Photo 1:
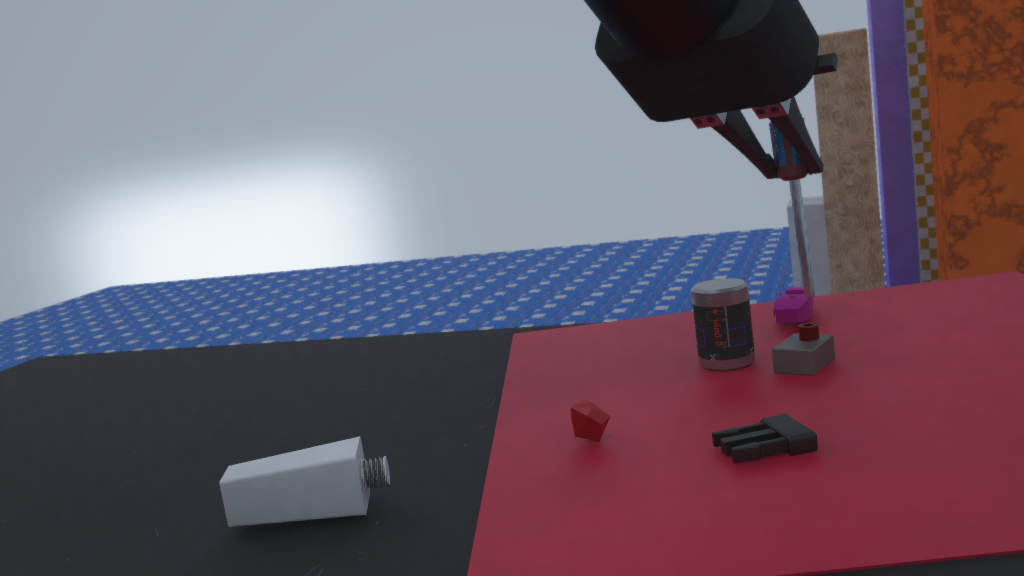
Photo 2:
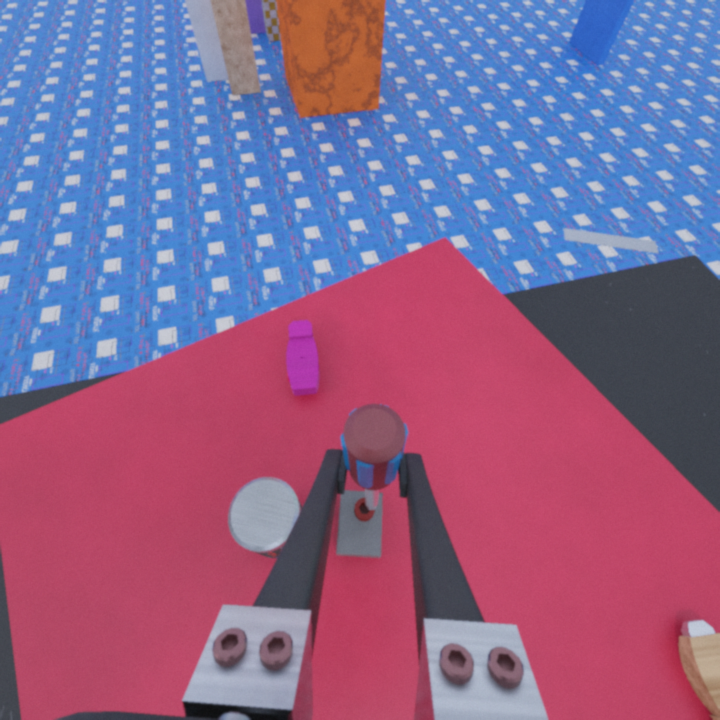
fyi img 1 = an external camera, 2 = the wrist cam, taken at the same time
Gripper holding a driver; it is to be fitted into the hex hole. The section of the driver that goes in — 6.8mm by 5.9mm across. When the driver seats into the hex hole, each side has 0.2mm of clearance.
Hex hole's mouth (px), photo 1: [808, 325]
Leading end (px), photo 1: [809, 296]
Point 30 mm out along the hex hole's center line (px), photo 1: [804, 279]
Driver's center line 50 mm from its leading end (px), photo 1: [799, 219]
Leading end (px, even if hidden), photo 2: [371, 504]
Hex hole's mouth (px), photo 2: [364, 508]
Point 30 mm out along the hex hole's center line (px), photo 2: [366, 498]
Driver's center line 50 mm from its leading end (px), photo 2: [372, 483]
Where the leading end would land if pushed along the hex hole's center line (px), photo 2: [369, 510]
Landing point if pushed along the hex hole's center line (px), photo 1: [812, 325]
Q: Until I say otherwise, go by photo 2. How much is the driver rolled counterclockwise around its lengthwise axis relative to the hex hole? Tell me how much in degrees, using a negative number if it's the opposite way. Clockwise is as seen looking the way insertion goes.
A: 6
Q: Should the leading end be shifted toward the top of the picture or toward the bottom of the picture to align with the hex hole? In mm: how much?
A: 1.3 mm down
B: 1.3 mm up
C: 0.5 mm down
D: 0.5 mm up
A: B
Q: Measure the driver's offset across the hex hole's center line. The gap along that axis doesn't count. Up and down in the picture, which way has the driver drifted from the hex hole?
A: Down
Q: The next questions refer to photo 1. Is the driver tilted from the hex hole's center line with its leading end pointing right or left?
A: Right
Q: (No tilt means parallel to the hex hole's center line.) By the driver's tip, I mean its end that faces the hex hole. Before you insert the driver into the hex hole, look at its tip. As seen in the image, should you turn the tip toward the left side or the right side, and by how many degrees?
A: The left side, 3 degrees
